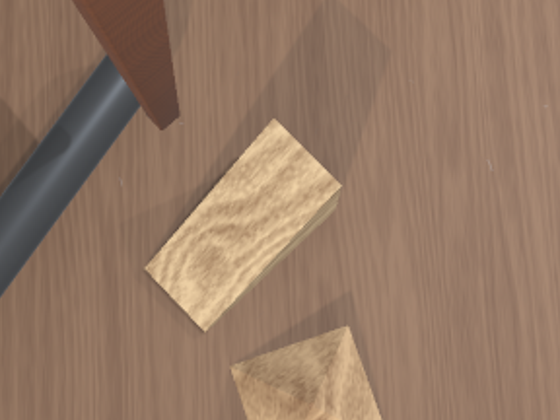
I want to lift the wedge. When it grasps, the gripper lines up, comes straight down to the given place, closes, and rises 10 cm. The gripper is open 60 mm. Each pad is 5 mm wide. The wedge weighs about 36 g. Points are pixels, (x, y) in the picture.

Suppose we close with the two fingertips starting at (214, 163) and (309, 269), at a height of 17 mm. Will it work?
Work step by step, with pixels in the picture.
Way in: clear.
The fingers overlap it by 10 mm from their tips.
Width at the pads: 37 mm
Once gripped, the pads press on it head-on.
Weight: about 36 g
Center of mass: (258, 215), 1 mm horizontally from the middle of where it's gripped
The pads can hold that.
Answer: Yes
